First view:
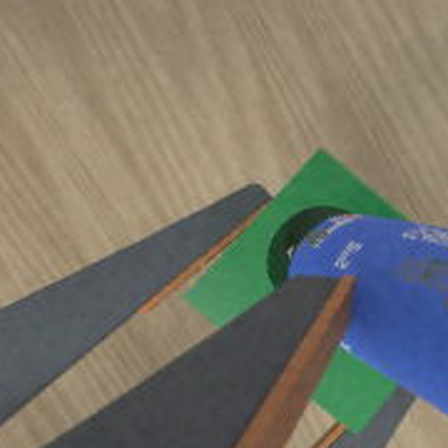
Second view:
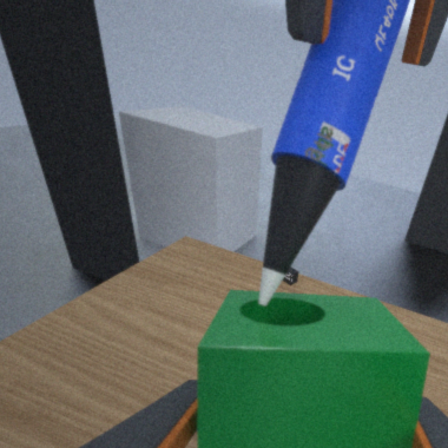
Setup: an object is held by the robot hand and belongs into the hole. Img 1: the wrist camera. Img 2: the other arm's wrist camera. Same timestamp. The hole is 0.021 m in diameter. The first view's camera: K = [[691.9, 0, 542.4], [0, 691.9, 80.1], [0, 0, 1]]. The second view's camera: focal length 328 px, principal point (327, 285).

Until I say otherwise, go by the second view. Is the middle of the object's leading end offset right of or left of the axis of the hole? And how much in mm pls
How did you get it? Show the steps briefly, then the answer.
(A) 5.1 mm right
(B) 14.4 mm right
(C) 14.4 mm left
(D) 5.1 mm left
Leading end at (262, 304), hole at (283, 310)
Gap along the axis ≈ 2.0 mm
Pushed straight in, it lands at (261, 312)
Its miss has a component of 21.4 px left
Scale that way ≈ 4.17 px/mm
Offset = 21.4 / 4.17 = 5.1 mm
Answer: D
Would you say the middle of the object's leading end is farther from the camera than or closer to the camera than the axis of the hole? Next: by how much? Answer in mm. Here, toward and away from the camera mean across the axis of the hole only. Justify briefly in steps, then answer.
Leading end at (262, 304), hole at (283, 310)
Gap along the axis ≈ 2.0 mm
Pushed straight in, it lands at (261, 312)
Its miss has a component of 3.1 px closer to the camera
Scale that way ≈ 1.35 px/mm
Offset = 3.1 / 1.35 = 2.3 mm
Answer: 2.3 mm closer
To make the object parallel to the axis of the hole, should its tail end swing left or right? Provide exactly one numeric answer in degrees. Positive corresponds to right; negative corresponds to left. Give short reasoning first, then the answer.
Leading end at (262, 304)
50 mm back along its center line: (331, 108)
If it were straight, that would be at (274, 66)
The difference has a component of 62.1 px right
At about 4.56 px/mm, that's 62.1 / 4.56 = 13.6 mm
Its tail end leans asin(13.6 / 50) = 16° that way, so its leading end points left
Answer: -16
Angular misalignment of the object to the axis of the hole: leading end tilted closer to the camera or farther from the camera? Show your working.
If it were straight, the object would be seen about 72° from end-on
It's seen about 85° from end-on
Its tail end leans 85 - 72 = 13° farther from the camera, so its leading end points closer to the camera
Answer: closer
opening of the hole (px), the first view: (321, 257)
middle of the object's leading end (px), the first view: (292, 252)
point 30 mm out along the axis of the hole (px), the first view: (309, 280)
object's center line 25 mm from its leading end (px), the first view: (332, 267)
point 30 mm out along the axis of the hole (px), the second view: (292, 184)
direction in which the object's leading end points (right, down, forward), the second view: [-0.33, 0.94, -0.03]
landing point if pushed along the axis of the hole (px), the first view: (293, 251)
